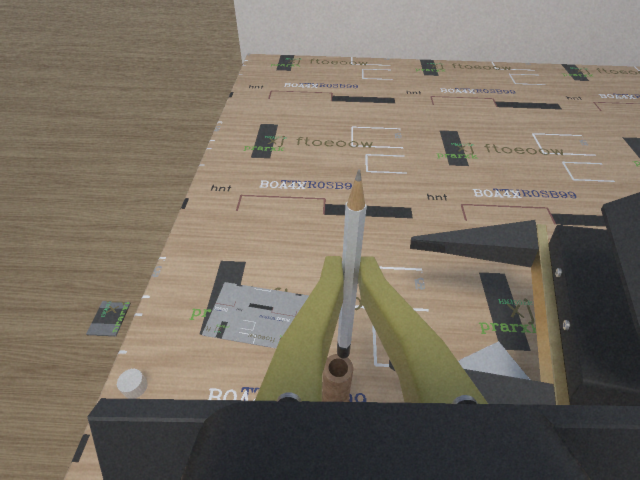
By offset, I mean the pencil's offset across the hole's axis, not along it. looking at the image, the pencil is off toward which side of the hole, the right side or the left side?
the right side

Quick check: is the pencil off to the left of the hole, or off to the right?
It's off to the right.

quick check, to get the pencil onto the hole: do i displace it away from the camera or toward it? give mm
toward the camera, 4.4 mm
